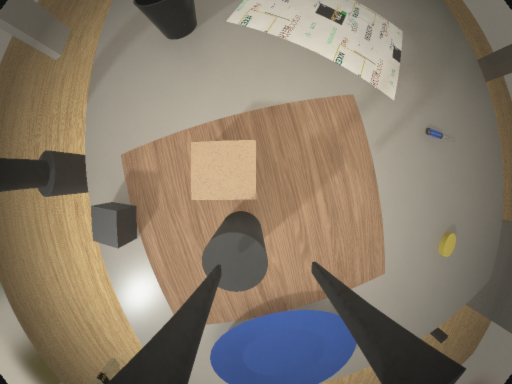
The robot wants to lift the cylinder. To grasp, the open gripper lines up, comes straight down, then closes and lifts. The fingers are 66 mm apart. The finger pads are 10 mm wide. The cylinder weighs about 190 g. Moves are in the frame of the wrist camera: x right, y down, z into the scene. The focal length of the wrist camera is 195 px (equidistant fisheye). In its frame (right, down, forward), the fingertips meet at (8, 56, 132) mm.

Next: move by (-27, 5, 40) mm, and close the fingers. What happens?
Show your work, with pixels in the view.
Open fingertips: (200, 256) and (270, 256)
Their height above the table: 72 mm
Way in: clear.
The fingers overlap it by 28 mm from their tips.
Width at the pads: 51 mm
Once gripped, the pads press on it about 5° from head-on.
Weight: about 190 g
Center of mass: (238, 243), 6 mm horizontally from the middle of where it's gripped
The pads can hold that.
Answer: It's held firmly, and lifts cleanly.

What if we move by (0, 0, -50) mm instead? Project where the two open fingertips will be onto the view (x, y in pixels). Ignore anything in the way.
(204, 306) and (336, 300)

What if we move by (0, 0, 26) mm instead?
(226, 258) and (303, 256)

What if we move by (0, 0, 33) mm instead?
(227, 255) and (301, 253)

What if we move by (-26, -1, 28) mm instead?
(198, 254) and (273, 255)
